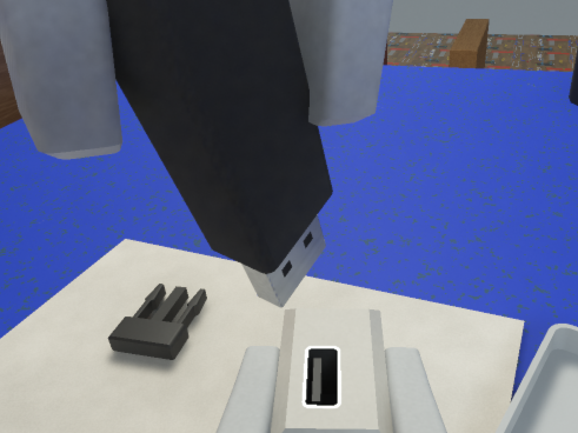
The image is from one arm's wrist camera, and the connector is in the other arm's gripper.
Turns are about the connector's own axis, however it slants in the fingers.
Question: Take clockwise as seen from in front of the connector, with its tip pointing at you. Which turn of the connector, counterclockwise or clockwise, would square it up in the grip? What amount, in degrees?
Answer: counterclockwise, 28°
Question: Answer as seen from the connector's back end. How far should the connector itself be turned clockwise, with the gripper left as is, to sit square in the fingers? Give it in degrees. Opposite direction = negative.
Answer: +28
